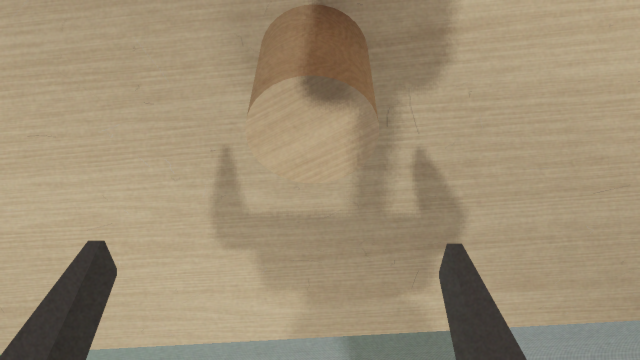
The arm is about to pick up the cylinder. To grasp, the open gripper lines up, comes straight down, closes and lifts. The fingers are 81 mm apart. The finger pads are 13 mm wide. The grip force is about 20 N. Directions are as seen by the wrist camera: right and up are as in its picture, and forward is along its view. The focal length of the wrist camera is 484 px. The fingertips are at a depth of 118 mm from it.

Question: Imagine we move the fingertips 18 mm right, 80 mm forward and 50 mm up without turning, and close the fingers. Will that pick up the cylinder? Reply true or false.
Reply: true

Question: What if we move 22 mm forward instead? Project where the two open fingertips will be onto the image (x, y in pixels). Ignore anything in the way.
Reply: (143, 243) and (423, 245)

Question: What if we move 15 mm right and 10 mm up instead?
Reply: (173, 212) and (505, 215)
